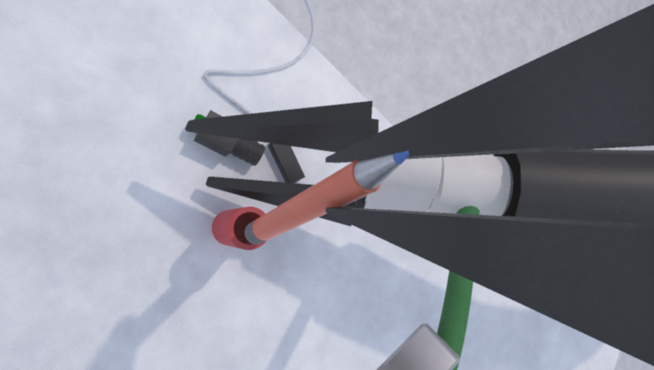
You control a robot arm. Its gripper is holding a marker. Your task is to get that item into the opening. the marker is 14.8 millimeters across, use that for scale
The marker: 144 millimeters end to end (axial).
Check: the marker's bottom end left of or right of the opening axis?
right
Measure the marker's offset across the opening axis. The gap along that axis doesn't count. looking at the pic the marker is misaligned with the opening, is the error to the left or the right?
to the right
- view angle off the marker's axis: 24°
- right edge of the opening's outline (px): (265, 228)
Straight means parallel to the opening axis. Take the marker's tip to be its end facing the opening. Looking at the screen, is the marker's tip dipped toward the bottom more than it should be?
Yes
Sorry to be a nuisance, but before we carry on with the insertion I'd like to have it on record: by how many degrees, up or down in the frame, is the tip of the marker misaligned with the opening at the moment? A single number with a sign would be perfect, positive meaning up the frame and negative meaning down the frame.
-12°
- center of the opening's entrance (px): (249, 228)
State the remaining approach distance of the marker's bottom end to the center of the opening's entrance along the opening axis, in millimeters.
Hard to tell from nearly end-on: about 0 to 12 mm. A look from the side would help.
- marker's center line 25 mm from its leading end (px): (270, 225)
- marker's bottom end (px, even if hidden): (255, 233)
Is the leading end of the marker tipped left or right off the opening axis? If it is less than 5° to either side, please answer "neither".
left
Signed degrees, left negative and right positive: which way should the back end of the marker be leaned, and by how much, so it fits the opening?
-6°
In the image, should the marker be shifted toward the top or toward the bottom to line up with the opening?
Toward the top
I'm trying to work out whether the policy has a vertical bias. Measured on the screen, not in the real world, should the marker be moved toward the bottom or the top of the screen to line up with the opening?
Top
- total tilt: 14°
